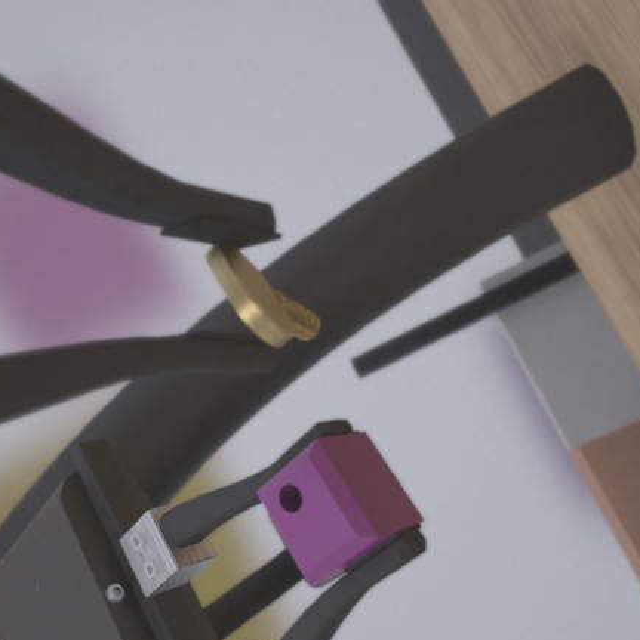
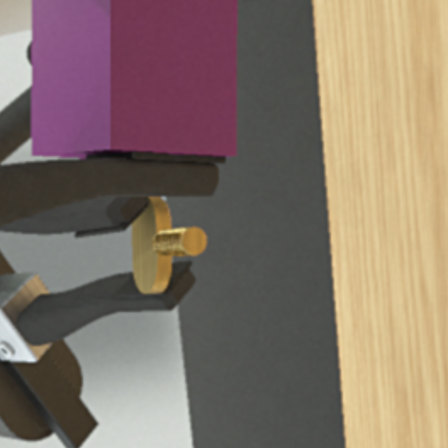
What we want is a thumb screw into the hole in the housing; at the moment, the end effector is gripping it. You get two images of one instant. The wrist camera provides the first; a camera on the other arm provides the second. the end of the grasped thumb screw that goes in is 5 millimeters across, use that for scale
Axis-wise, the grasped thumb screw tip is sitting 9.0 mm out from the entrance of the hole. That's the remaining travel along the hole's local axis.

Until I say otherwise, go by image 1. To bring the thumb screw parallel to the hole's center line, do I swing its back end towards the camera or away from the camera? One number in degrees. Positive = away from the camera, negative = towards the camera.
12
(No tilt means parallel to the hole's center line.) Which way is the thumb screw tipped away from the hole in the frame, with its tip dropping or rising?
dropping
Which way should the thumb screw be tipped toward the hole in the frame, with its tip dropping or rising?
rising
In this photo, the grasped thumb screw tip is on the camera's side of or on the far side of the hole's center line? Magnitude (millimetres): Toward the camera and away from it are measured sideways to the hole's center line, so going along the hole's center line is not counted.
Camera's side, 15 mm
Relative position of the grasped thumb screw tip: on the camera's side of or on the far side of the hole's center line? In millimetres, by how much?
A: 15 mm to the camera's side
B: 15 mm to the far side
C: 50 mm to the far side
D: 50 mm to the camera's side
A
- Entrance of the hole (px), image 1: (290, 498)
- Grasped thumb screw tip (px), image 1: (307, 326)
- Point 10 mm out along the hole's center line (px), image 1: (257, 506)
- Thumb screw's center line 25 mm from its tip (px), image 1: (232, 281)
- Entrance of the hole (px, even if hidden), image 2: (78, 112)
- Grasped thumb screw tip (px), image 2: (194, 241)
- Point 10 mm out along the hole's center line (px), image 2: (41, 118)
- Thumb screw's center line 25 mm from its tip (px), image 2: (141, 244)
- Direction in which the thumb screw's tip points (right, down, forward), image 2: [0.40, -0.07, -0.91]
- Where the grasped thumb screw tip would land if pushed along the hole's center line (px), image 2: (230, 243)
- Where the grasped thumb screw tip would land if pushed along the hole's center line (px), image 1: (337, 328)
